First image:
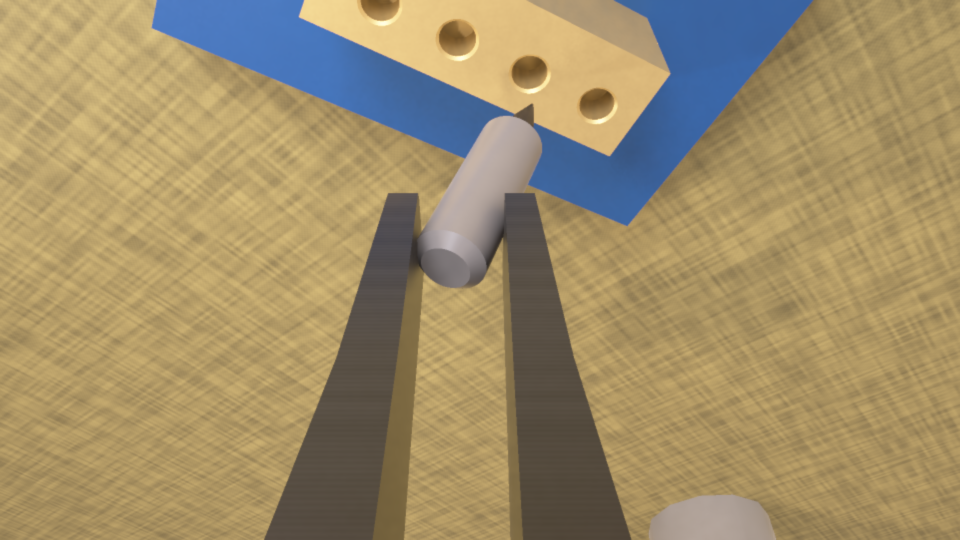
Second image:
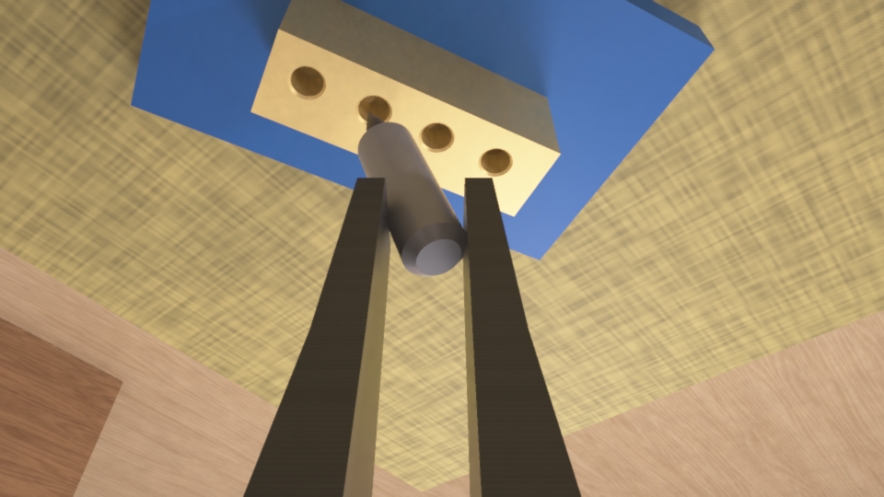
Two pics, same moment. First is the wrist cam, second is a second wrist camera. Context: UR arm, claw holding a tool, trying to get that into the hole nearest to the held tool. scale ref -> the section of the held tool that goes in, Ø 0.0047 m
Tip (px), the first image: (532, 105)
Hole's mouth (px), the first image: (529, 74)
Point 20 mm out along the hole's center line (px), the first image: (535, 124)
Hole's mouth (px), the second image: (373, 111)
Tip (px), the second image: (369, 112)
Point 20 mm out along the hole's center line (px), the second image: (366, 159)
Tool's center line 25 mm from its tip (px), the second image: (398, 173)
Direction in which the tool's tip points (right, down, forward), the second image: [-0.31, -0.63, 0.71]
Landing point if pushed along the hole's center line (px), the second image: (371, 98)
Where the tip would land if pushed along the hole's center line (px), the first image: (530, 89)
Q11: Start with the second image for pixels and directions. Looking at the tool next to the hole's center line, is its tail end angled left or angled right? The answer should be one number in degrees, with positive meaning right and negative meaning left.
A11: +18
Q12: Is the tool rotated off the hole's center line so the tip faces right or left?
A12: Left
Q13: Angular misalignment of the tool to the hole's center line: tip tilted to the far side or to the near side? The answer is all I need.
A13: Far side
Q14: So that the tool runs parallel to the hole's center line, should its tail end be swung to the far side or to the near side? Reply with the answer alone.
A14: Far side
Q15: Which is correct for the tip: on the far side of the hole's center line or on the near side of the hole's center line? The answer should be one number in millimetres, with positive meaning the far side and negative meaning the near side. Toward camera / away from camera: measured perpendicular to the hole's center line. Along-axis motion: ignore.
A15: -3.3
